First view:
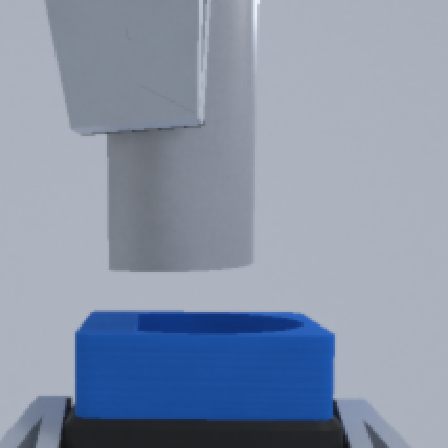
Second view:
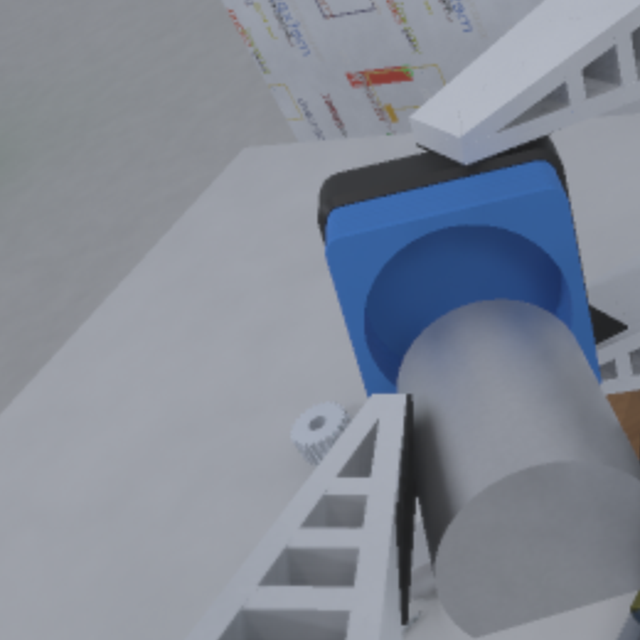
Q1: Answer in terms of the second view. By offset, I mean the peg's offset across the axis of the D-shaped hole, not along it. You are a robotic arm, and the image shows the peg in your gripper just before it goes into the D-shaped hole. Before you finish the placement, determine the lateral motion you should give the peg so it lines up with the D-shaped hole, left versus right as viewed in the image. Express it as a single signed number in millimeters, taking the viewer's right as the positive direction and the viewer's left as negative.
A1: -1.5 mm

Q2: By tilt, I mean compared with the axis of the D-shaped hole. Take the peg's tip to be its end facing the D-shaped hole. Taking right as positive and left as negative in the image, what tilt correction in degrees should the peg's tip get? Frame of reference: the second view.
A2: 4°

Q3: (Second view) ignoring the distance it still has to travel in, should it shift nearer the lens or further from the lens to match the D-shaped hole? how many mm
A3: nearer the lens, 5.9 mm

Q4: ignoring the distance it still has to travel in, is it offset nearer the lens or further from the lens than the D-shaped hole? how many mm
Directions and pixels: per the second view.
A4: further from the lens, 5.9 mm

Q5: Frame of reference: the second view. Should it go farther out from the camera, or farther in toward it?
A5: Farther in toward the camera, 5.9 mm.
